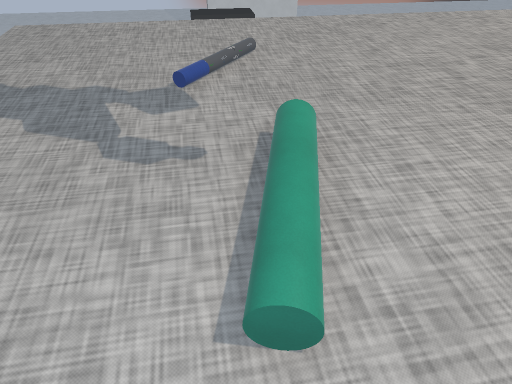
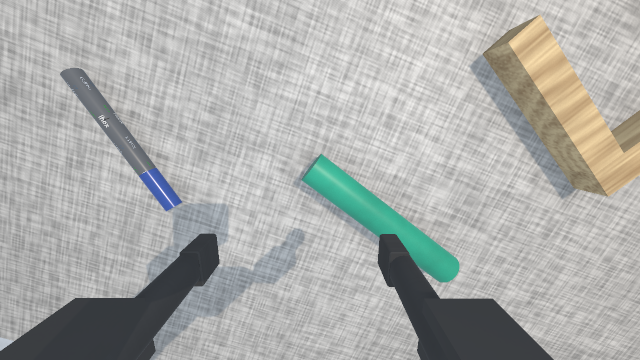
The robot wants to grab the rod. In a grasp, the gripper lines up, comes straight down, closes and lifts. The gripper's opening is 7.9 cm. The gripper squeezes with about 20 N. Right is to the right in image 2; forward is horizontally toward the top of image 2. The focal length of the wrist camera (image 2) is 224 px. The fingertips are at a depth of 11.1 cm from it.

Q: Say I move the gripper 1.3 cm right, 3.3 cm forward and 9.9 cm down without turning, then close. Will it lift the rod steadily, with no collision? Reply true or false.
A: false

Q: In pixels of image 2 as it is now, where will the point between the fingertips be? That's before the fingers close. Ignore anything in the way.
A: (322, 156)

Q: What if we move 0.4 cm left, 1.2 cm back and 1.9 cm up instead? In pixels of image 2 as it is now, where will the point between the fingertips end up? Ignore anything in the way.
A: (284, 297)

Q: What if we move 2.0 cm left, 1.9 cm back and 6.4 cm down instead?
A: (281, 227)
